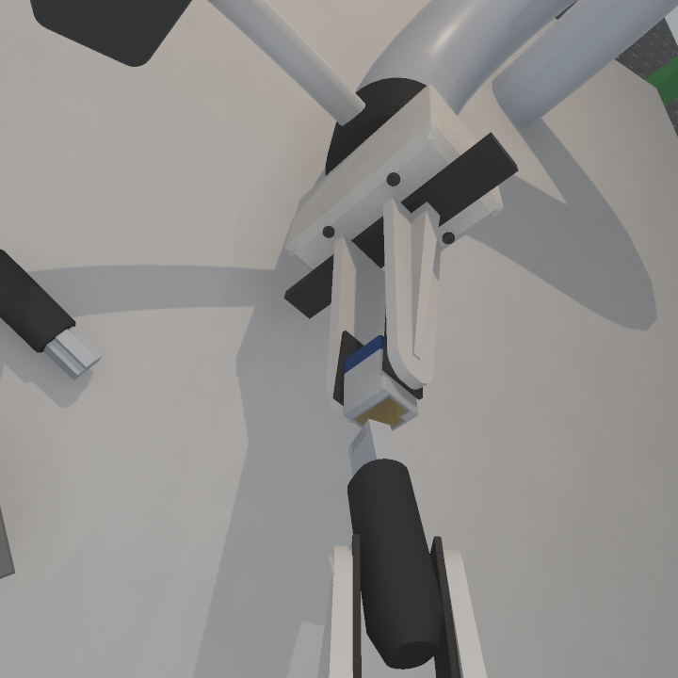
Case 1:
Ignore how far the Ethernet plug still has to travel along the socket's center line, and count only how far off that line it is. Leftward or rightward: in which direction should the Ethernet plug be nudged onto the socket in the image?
Rightward

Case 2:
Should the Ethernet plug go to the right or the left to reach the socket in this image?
The right

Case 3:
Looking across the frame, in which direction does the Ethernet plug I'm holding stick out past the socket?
To the left.

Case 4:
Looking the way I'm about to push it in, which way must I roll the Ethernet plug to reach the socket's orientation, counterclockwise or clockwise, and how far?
Clockwise, 18.8°.

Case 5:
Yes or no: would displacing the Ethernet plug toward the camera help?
Yes

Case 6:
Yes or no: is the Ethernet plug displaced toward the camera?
No

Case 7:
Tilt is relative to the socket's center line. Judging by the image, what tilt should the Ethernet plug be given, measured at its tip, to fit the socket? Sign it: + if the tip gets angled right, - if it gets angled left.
6.9°

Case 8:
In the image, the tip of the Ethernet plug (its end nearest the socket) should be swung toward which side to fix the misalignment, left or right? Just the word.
right
